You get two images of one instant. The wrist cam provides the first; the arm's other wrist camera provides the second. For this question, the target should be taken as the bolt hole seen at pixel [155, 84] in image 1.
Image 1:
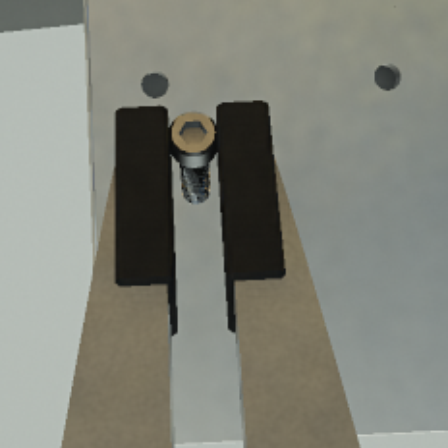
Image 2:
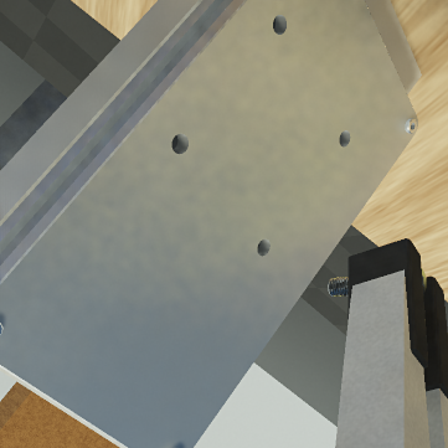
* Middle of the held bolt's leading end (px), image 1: (196, 191)
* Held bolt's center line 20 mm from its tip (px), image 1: (193, 133)
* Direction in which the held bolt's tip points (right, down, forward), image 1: [0.02, 0.38, 0.93]
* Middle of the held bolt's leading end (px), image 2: (332, 287)
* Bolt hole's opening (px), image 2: (180, 143)
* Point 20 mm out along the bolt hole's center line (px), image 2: (231, 158)
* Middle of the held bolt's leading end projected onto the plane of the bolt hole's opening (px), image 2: (135, 212)
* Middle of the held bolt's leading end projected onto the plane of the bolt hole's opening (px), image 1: (173, 193)
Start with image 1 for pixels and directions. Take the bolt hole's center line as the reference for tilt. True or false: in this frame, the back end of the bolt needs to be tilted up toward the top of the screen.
False
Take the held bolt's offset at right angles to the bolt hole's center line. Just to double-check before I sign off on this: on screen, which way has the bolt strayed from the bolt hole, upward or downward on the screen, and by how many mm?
Downward, 21.4 mm
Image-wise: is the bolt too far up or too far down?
Too far down
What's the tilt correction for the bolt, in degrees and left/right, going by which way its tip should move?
4.4° left
